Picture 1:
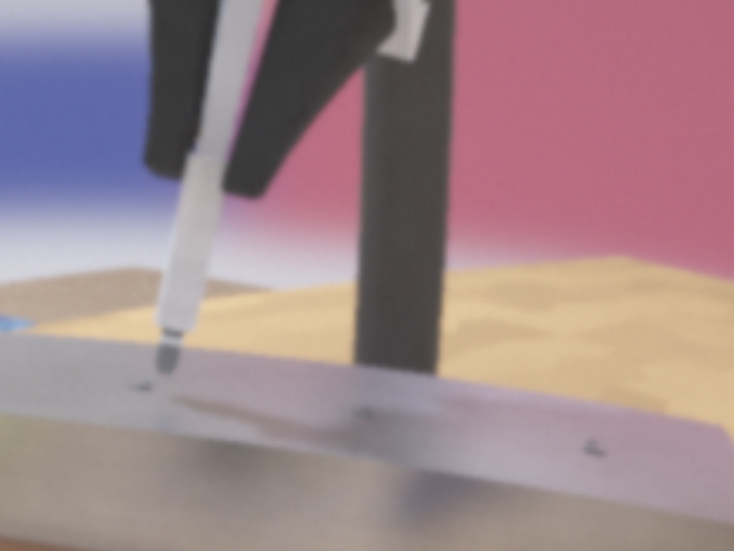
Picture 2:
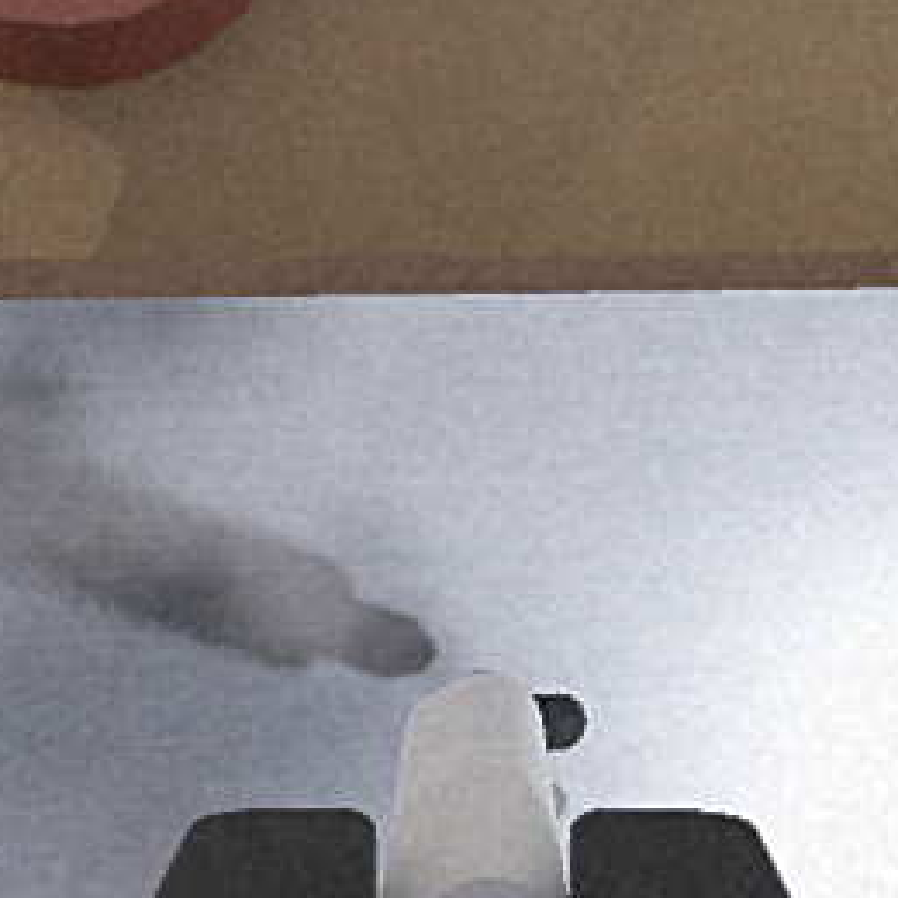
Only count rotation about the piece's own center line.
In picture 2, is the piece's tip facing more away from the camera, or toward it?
away

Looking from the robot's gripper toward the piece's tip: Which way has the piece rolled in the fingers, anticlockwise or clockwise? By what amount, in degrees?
anticlockwise, 29.6 degrees
